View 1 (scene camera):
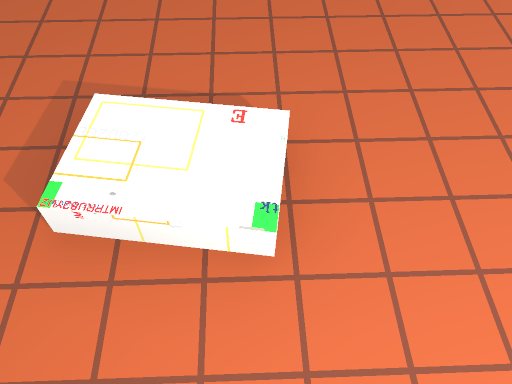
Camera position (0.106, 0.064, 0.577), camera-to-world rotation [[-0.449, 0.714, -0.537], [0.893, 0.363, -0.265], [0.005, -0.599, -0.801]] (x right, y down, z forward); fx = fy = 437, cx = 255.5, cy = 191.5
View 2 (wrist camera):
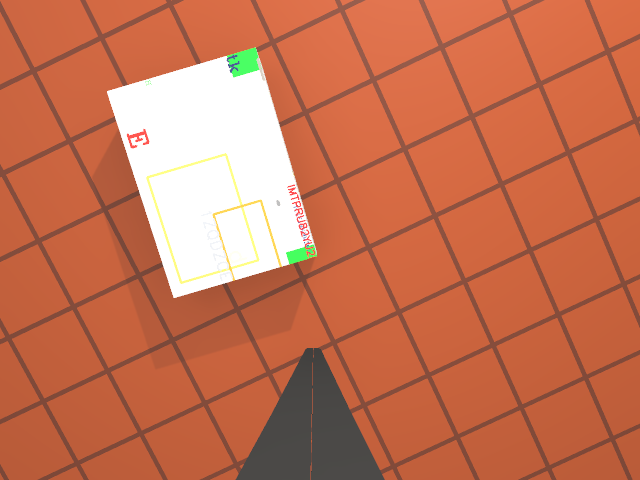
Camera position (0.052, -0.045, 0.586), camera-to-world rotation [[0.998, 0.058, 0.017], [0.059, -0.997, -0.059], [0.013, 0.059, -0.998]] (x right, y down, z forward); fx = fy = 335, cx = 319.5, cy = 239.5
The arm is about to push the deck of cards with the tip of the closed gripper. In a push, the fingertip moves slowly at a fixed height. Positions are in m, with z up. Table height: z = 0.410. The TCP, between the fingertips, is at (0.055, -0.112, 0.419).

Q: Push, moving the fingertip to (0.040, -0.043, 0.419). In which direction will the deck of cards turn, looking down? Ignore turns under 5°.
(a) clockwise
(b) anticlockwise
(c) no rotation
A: b
